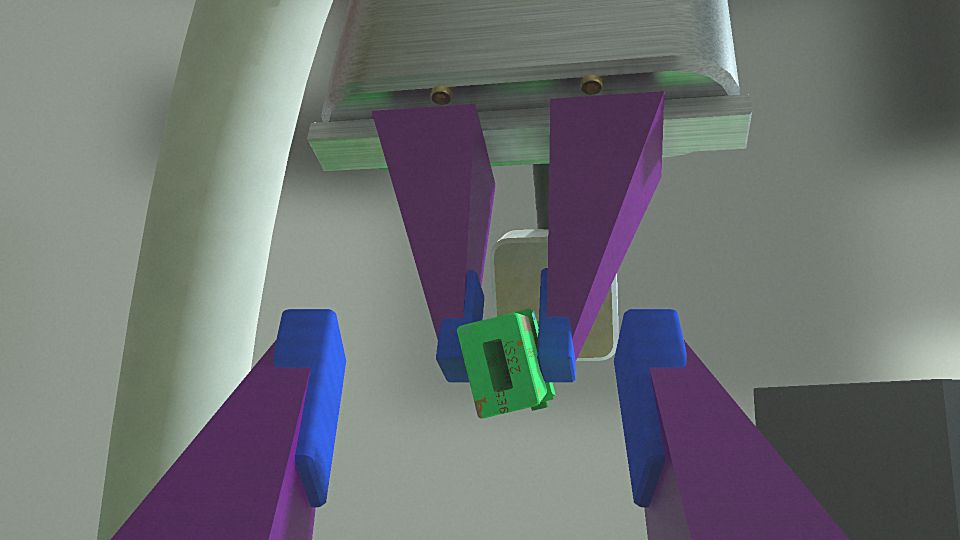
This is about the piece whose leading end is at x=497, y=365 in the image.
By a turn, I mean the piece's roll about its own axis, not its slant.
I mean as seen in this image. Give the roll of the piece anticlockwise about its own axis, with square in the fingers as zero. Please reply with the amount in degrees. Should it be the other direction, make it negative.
13

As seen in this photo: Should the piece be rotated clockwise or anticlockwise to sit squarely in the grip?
Clockwise

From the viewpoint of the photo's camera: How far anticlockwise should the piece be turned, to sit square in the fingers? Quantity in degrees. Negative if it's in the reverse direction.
-13
